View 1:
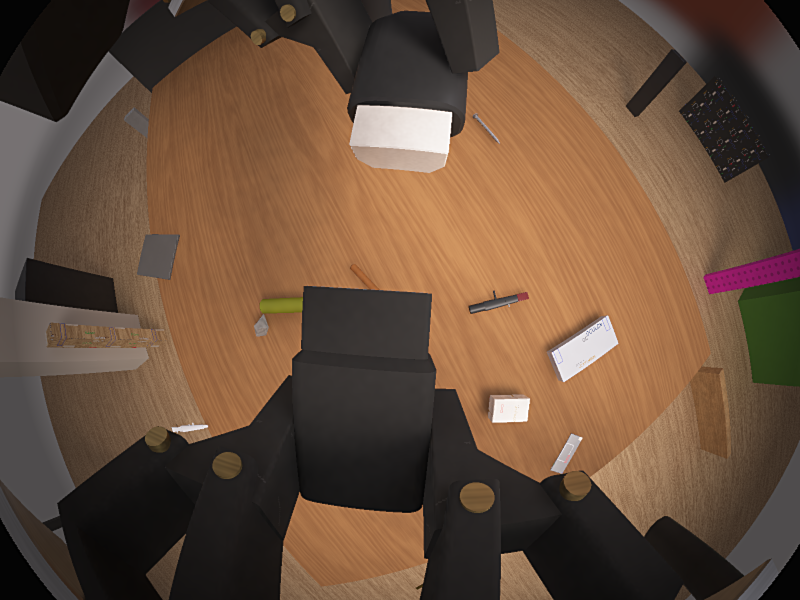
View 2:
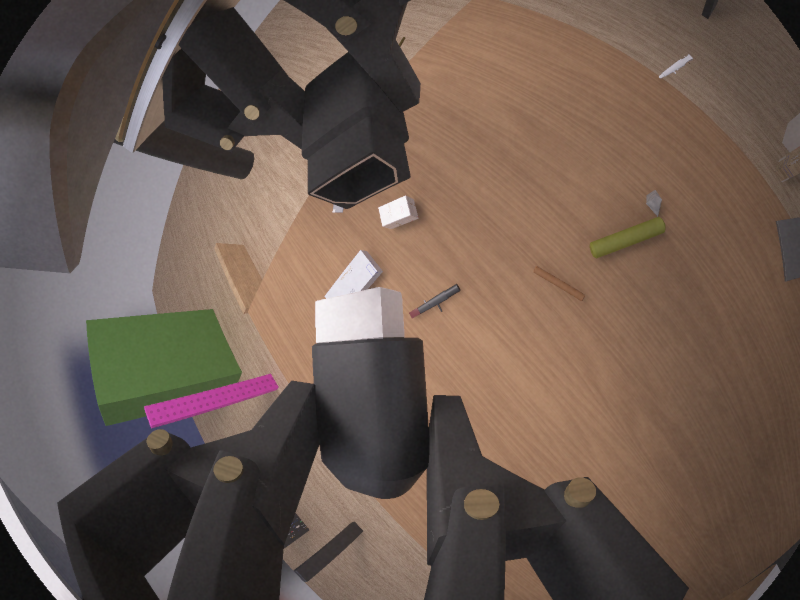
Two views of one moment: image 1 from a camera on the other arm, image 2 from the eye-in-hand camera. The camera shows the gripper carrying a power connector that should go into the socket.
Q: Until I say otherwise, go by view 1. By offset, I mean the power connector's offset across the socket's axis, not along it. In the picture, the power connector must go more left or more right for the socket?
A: More left
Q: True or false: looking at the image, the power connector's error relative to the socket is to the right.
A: True
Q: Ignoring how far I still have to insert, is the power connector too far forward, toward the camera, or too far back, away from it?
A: It's too far back.
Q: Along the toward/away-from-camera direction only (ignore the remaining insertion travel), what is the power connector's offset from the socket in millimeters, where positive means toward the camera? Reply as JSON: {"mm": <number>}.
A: {"mm": -0.8}
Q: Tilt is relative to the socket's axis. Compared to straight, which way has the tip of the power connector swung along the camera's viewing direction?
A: Away from the camera
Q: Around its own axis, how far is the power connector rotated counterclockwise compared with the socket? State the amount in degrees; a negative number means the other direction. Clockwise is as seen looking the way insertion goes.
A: -1
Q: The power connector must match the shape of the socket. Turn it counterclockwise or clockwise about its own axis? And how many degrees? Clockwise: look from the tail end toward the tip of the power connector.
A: Counterclockwise, 1°
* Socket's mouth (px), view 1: (370, 290)
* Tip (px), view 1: (399, 160)
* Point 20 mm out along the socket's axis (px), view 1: (379, 183)
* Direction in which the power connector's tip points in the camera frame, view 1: [-0.12, 0.99, 0.07]
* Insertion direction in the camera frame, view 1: [-0.06, 1.00, 0.00]
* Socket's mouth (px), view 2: (358, 184)
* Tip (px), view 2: (362, 297)
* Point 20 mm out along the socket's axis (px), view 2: (368, 267)
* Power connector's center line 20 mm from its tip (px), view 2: (368, 393)
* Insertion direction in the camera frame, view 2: [-0.15, -0.98, 0.15]
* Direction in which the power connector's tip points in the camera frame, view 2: [-0.07, -0.98, 0.18]
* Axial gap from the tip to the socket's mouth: 25.6 mm
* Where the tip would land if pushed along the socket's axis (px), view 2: (351, 191)
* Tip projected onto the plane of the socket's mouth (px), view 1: (390, 291)
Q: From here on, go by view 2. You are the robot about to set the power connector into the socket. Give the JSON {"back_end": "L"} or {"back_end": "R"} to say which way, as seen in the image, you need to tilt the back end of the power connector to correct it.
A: {"back_end": "R"}
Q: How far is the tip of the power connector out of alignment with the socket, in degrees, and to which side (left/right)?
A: 5 degrees, right
